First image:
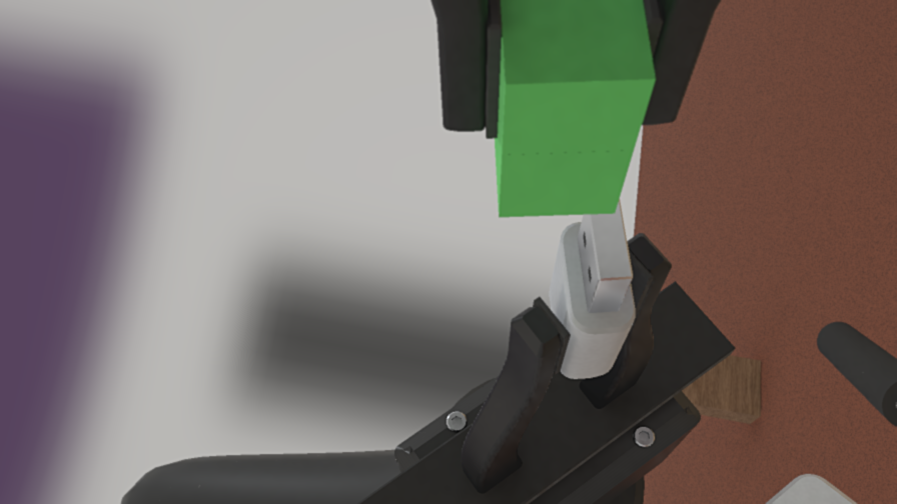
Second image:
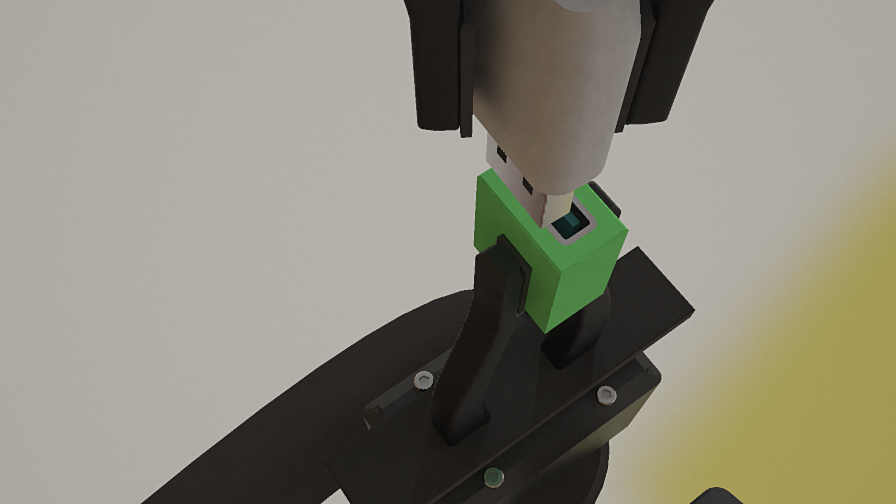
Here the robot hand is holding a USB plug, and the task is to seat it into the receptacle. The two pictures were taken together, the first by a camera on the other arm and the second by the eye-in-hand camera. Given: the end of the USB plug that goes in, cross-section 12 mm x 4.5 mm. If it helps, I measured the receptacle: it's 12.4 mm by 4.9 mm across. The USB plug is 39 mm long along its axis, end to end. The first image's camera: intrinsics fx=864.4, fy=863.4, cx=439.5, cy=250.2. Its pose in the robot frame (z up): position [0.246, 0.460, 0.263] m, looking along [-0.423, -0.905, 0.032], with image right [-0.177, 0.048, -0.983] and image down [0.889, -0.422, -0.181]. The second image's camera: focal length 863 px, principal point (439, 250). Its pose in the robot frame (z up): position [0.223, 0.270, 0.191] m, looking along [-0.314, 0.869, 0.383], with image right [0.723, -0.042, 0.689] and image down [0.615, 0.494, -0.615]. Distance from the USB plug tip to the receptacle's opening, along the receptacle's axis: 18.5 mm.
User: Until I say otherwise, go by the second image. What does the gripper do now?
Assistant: Turn the USB plug 2° anticlockwise, as seen from its back end. Shift the USB plug 3.7 mm to the right and 8.9 mm further from the camera. Then guide it straight in.
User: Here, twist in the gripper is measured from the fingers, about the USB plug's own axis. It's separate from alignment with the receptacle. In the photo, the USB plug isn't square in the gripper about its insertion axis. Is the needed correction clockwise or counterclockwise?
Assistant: Clockwise
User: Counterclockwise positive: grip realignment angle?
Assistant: -31°
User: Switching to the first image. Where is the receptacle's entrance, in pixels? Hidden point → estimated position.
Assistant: (549, 140)
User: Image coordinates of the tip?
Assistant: (609, 237)
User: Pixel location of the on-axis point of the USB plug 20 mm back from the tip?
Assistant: (590, 295)
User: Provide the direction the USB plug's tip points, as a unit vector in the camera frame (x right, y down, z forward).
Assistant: [-0.03, -0.43, -0.90]
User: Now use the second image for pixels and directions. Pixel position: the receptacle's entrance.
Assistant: (551, 201)
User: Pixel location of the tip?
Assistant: (526, 185)
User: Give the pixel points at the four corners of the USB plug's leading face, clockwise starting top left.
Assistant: (484, 160), (514, 143), (570, 212), (540, 230)
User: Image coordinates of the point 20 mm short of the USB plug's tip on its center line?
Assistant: (540, 86)
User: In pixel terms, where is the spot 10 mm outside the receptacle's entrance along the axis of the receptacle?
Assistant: (559, 166)
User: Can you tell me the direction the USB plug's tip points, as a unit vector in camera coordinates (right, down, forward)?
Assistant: [0.02, 0.45, 0.89]
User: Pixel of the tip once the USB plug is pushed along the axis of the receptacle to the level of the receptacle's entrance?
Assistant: (516, 250)
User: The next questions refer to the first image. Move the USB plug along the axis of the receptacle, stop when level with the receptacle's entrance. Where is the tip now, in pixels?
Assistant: (632, 162)
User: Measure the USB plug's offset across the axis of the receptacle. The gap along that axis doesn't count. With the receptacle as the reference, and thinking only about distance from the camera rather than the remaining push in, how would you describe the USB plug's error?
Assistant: Closer to the camera than the target
